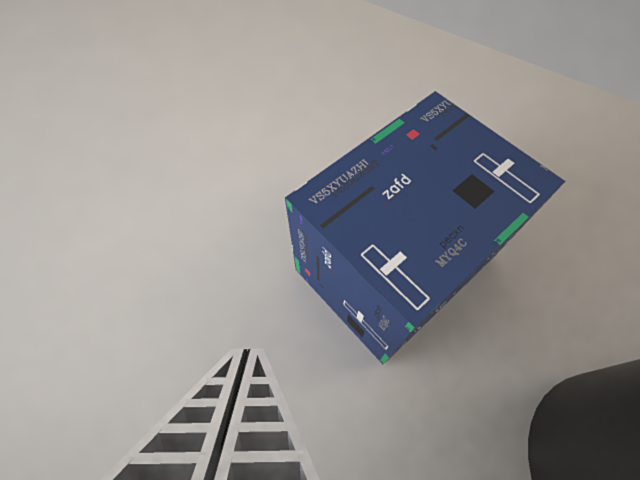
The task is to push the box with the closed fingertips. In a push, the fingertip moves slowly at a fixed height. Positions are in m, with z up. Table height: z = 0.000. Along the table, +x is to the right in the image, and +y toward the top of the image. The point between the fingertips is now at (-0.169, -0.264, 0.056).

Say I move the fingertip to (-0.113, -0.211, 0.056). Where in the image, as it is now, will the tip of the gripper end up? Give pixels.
(409, 215)

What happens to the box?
It slides along with almost no turn.
